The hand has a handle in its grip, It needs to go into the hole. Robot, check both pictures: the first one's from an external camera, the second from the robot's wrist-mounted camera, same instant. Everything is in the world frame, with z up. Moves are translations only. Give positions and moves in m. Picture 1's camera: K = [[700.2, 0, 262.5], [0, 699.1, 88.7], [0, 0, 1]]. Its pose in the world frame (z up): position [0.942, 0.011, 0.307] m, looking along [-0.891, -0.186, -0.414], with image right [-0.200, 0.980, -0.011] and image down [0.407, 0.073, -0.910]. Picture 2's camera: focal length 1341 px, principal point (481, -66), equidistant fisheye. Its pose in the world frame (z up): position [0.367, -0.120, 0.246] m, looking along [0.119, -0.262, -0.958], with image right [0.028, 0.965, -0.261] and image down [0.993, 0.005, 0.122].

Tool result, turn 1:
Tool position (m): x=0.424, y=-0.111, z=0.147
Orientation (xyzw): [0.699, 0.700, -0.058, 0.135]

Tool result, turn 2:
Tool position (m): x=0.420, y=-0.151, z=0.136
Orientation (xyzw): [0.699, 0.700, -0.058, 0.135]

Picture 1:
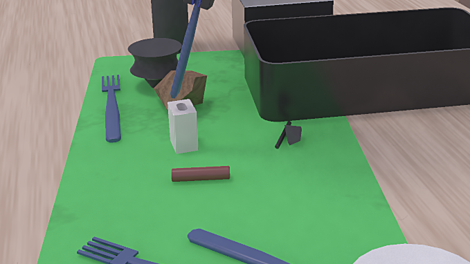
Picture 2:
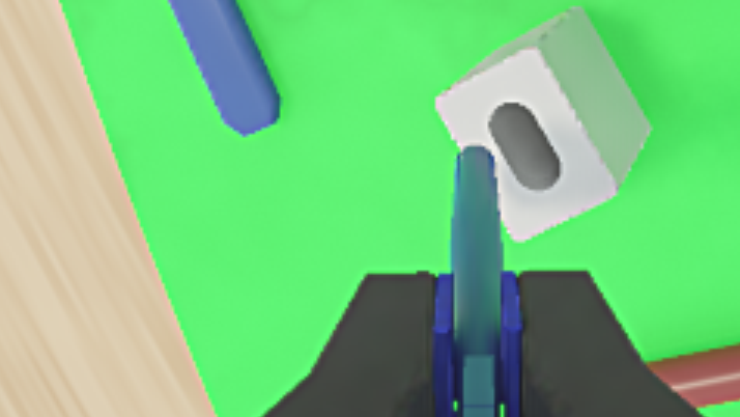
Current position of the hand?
x=0.420, y=-0.151, z=0.136
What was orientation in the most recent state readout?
[0.699, 0.700, -0.058, 0.135]
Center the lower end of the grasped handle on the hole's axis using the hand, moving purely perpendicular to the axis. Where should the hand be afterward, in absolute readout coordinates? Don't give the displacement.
x=0.417, y=-0.146, z=0.136
